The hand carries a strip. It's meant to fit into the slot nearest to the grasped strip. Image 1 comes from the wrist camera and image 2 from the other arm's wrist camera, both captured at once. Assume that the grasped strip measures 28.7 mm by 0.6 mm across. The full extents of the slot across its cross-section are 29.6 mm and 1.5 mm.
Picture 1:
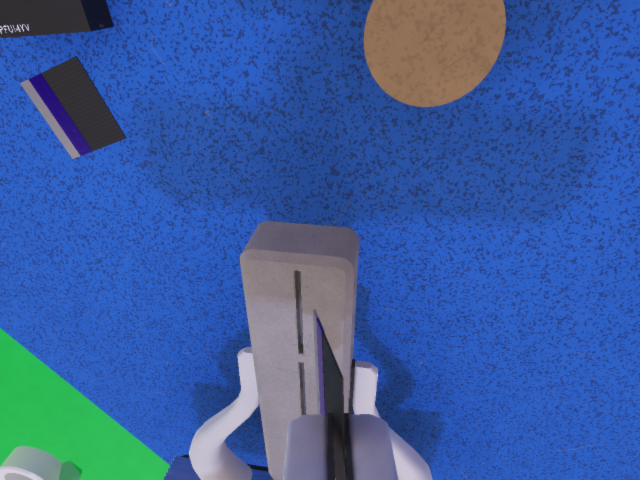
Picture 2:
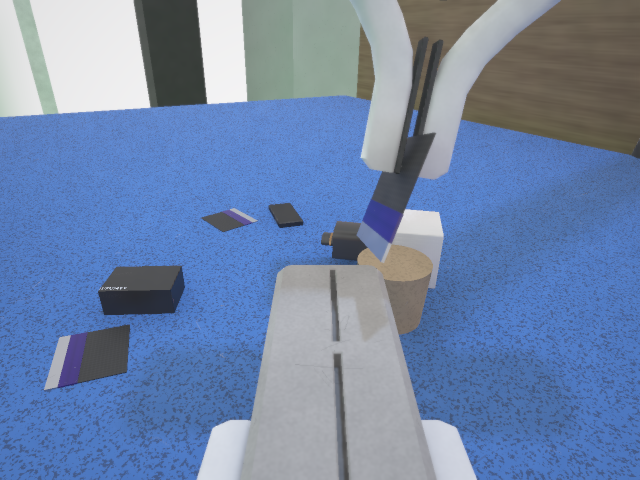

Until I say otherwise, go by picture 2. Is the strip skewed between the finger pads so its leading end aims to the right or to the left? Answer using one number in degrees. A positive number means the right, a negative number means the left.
-11.4
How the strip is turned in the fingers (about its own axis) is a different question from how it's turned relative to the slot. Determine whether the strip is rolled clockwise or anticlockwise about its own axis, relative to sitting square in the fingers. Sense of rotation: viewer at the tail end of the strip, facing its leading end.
Anticlockwise
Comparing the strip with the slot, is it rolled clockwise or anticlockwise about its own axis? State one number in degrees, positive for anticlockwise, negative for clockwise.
+1.6
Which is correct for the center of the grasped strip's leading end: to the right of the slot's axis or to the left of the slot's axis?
Right
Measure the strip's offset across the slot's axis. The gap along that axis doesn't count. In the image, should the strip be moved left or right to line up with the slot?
Left
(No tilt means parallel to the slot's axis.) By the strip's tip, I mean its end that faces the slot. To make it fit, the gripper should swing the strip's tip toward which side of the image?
Right
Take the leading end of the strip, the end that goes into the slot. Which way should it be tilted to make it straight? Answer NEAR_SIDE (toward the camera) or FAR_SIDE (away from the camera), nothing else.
FAR_SIDE
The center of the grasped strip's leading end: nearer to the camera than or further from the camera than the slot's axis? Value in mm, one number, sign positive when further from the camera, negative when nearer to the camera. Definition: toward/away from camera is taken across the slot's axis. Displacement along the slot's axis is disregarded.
-0.1
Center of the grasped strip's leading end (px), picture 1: (316, 365)
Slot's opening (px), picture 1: (299, 315)
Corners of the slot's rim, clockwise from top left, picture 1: (294, 271), (300, 271), (303, 354), (298, 354)
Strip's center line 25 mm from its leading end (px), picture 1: (342, 444)
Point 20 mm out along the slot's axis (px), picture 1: (280, 376)
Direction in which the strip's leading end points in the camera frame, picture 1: [-0.19, -0.28, 0.94]
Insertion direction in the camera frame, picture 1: [0.17, -0.53, 0.83]
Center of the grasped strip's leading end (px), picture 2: (368, 247)
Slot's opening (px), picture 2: (334, 300)
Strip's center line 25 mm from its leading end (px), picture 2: (410, 140)
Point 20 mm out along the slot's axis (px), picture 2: (335, 225)
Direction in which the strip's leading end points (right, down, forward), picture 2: [-0.35, 0.92, 0.15]
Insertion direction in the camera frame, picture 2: [0.00, 0.90, 0.44]
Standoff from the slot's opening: 14.9 mm
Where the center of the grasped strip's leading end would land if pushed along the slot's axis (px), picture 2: (364, 301)
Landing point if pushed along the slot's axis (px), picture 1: (326, 321)
